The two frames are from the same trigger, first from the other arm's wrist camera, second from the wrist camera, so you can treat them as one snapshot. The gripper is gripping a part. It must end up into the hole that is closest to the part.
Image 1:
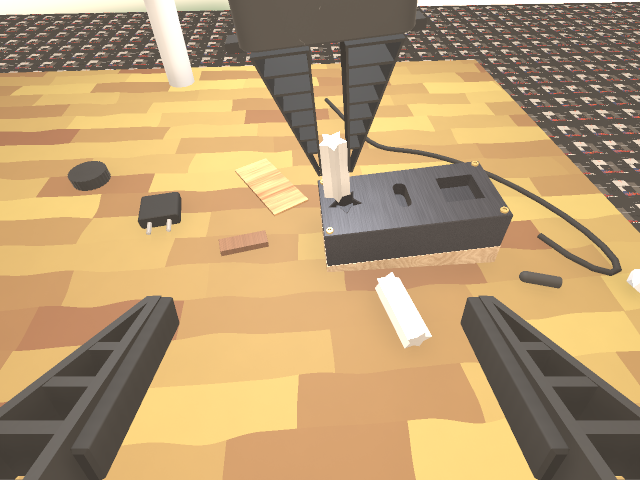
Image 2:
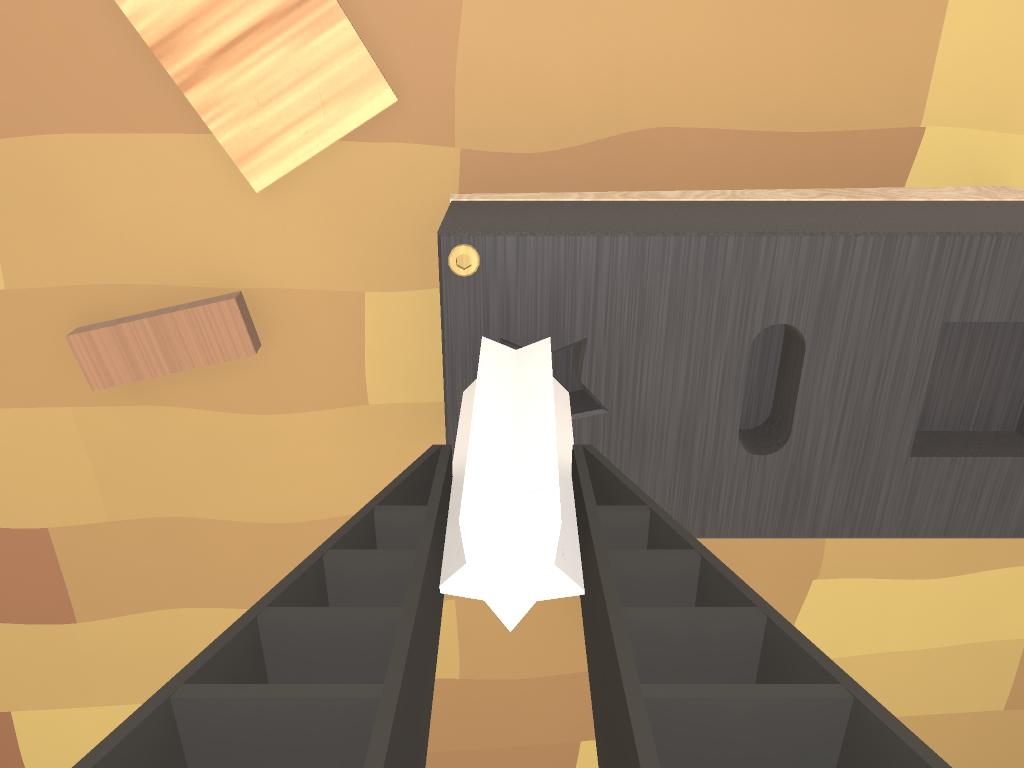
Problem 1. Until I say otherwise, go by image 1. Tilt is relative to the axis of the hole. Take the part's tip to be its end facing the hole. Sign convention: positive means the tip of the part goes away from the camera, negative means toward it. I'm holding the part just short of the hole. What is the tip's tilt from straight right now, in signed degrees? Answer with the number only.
6

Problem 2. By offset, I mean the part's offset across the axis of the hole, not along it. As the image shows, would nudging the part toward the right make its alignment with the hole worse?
No

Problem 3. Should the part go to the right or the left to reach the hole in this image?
The right

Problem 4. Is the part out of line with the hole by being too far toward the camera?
No
